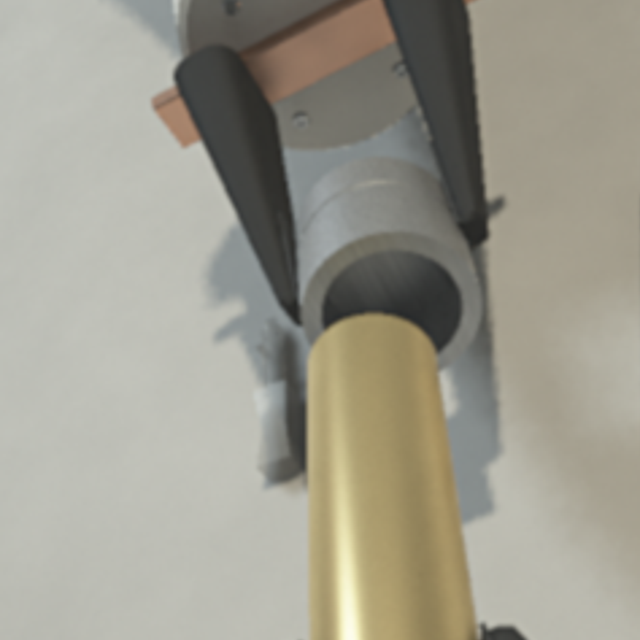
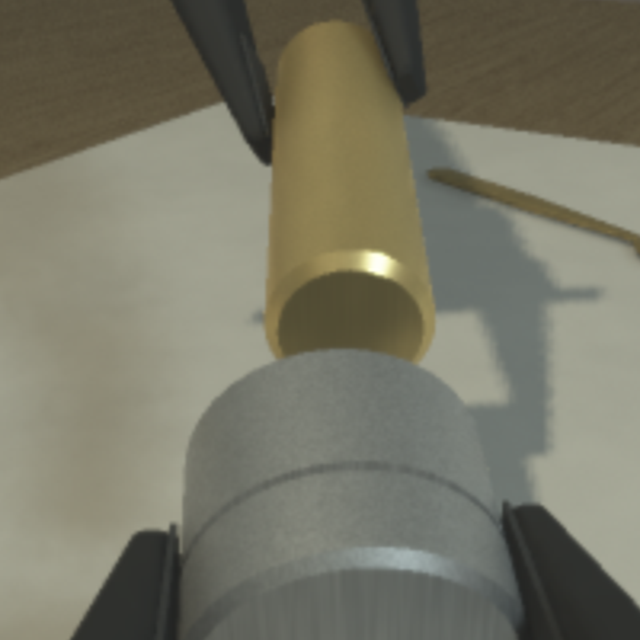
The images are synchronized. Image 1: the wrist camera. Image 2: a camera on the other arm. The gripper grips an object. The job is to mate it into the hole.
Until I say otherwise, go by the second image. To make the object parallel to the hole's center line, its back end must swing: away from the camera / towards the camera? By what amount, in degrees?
1 deg towards
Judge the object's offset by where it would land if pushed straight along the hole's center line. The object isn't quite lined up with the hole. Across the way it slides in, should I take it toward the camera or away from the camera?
away
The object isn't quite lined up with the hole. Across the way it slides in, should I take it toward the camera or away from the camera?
away
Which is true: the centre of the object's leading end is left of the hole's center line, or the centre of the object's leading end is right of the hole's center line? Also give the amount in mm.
4.6 mm right
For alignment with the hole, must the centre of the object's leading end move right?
no
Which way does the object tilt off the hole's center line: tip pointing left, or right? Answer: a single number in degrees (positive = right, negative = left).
-3
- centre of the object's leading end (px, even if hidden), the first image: [372, 362]
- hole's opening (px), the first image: [392, 313]
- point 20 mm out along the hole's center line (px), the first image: [402, 368]
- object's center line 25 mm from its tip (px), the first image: [379, 446]
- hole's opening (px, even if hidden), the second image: [334, 468]
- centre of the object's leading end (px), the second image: [350, 332]
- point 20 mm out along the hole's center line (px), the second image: [325, 379]
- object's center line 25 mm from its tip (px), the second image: [346, 247]
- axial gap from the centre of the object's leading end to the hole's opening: 23.0 mm
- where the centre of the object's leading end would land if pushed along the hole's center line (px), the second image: [364, 430]
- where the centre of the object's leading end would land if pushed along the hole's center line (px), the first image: [363, 299]
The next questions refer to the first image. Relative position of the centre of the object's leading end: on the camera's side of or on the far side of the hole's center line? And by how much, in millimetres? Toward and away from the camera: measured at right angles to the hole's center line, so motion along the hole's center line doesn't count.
4.8 mm to the camera's side
